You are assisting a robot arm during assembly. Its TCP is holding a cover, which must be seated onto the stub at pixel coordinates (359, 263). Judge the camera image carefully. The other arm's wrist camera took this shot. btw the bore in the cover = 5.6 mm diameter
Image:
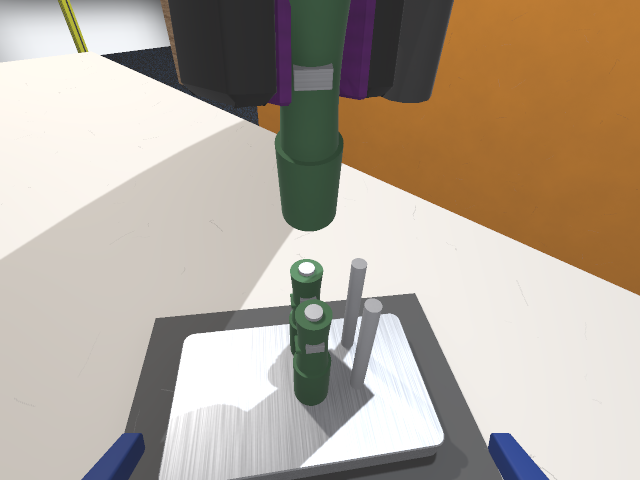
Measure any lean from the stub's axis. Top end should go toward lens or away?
away
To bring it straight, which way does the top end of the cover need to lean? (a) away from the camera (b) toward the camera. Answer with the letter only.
a
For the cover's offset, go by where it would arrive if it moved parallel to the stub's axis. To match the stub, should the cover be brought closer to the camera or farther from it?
Farther
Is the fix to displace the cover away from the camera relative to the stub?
Yes
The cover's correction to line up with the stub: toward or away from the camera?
Away
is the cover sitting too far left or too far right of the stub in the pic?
too far left
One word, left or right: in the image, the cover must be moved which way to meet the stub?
right
